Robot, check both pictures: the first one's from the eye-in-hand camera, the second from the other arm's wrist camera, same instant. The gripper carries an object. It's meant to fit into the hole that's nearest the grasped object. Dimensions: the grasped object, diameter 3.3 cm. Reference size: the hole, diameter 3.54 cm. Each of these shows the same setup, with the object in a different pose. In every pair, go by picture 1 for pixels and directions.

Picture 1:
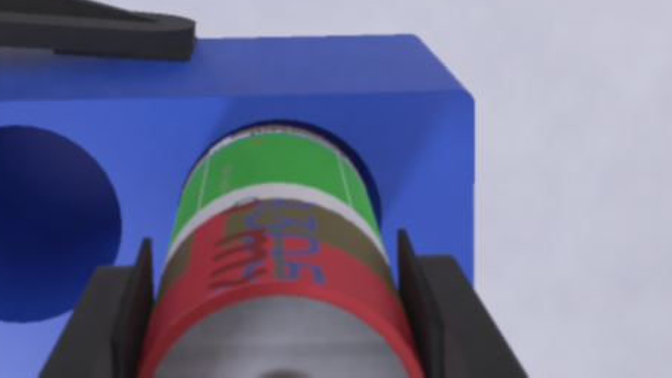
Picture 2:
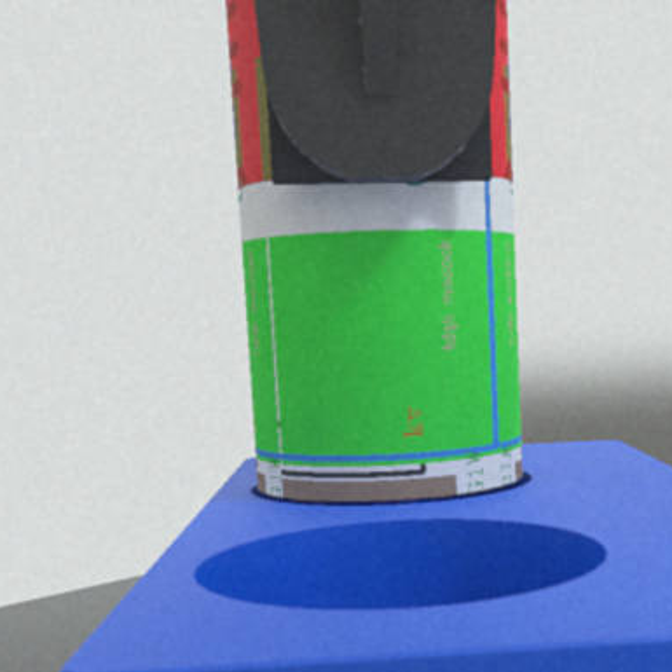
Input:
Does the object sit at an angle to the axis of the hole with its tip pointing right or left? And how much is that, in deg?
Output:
0°

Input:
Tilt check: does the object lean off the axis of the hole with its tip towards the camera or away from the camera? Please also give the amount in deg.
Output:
0°

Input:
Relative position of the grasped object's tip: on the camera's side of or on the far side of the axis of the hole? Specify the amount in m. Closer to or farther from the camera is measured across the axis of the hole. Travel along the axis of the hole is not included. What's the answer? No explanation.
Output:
camera's side, 0.0002 m

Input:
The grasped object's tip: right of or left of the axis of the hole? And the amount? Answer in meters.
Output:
left, 0.0009 m

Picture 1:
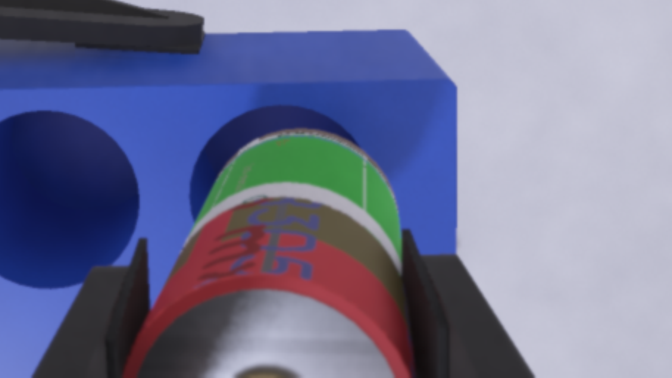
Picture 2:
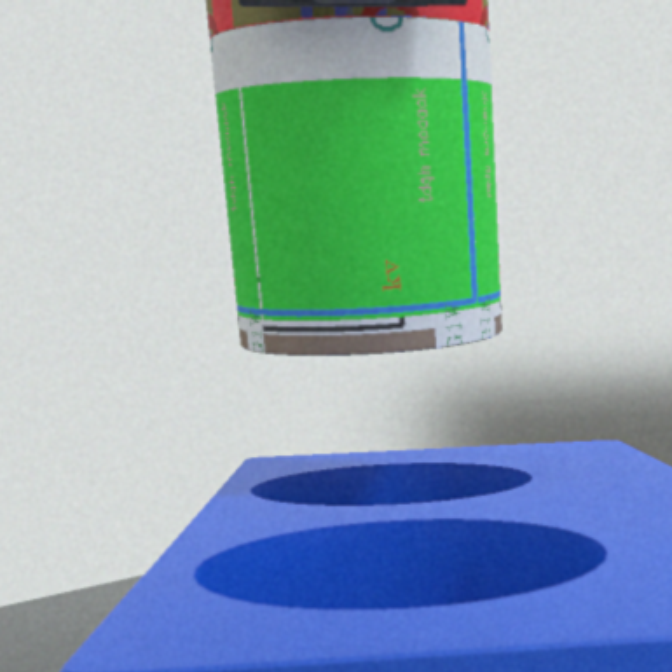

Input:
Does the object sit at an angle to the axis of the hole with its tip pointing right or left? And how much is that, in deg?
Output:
right, 6°

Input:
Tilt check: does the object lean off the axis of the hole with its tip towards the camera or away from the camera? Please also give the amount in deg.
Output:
away, 2°

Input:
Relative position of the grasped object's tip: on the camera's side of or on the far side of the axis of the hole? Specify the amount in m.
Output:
camera's side, 0.0014 m

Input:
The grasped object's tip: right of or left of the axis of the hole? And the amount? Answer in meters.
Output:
right, 0.0034 m
